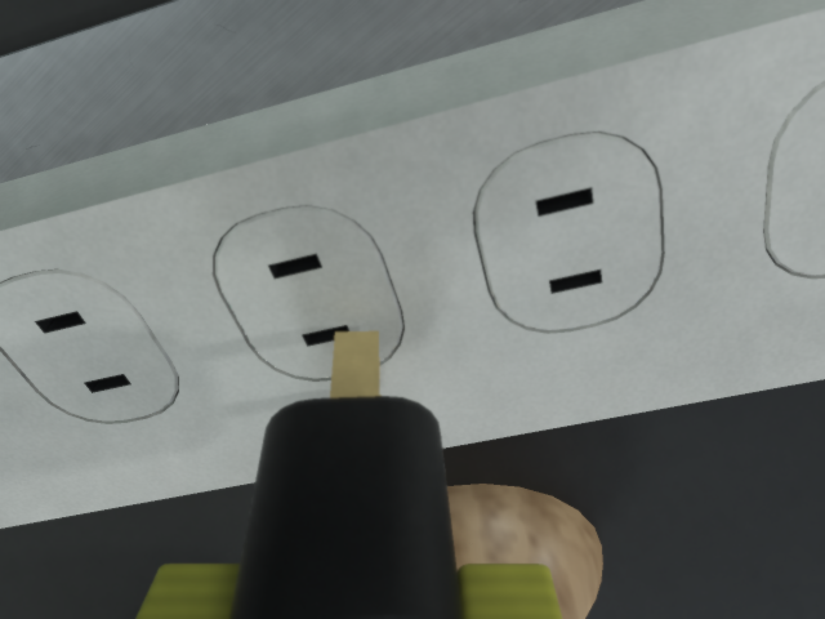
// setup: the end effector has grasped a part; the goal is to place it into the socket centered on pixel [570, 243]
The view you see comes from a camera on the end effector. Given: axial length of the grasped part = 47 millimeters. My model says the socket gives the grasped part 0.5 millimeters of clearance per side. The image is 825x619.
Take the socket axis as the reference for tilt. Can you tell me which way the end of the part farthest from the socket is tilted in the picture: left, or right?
Right
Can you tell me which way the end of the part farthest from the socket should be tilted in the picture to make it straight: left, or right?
Left
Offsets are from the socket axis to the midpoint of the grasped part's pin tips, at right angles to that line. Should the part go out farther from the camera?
No
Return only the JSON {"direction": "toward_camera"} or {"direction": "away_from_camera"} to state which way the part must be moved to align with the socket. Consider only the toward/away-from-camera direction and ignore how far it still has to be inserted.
{"direction": "toward_camera"}
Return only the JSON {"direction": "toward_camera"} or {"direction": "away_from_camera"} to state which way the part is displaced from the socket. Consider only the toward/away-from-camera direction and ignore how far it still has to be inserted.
{"direction": "away_from_camera"}
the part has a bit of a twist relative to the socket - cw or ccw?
cw
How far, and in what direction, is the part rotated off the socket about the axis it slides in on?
15 degrees clockwise
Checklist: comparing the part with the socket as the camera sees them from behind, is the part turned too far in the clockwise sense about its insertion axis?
Yes
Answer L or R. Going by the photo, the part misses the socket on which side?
L
